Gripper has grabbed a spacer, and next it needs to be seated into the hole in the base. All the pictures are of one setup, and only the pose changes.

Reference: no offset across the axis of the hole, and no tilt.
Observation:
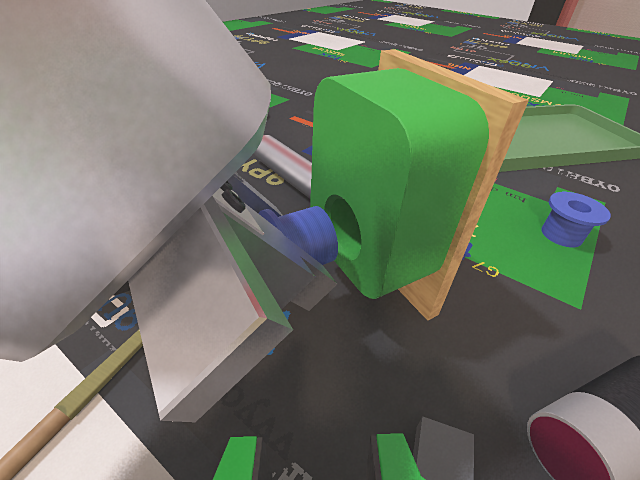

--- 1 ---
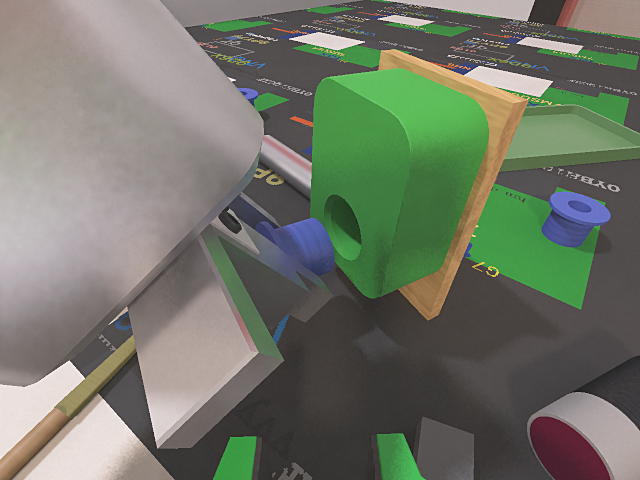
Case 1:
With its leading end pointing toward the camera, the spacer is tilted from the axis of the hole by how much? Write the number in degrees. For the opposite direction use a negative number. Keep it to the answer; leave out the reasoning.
0

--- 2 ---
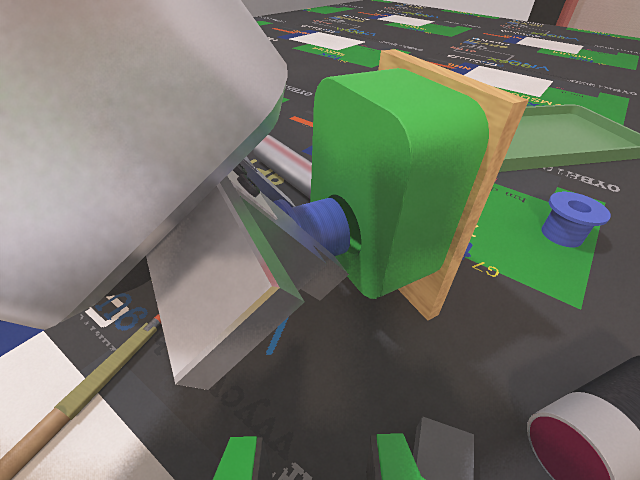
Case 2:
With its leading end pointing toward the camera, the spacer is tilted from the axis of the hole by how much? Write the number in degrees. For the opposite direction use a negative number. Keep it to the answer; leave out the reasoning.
+2

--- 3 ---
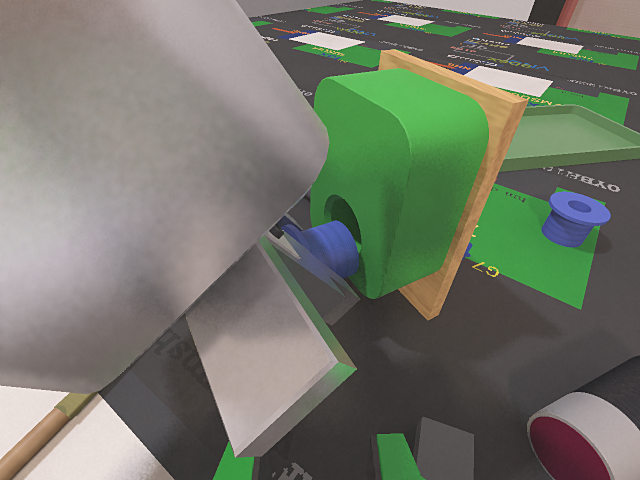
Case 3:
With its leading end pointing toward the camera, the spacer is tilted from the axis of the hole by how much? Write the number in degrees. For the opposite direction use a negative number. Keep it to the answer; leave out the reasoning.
0

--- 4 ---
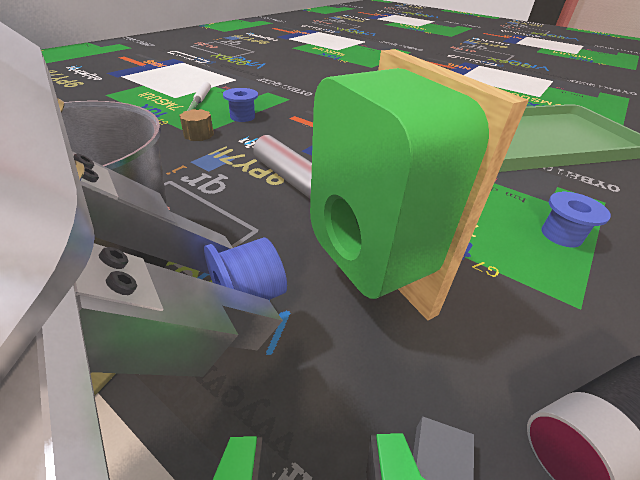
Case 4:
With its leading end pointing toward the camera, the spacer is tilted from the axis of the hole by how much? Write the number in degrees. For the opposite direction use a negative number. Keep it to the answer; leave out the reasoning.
-1
